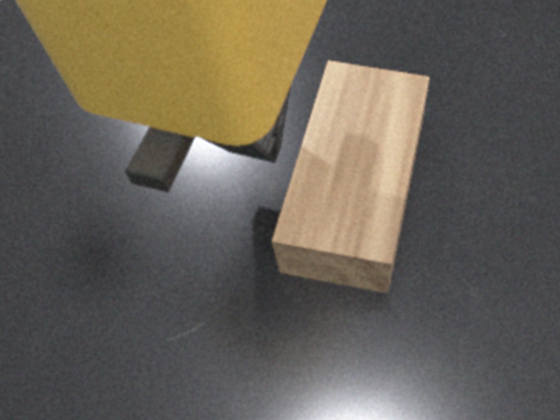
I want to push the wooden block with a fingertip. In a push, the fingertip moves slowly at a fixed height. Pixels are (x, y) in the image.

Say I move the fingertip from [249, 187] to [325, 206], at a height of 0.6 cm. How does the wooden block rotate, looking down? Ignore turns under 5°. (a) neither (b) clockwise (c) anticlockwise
c
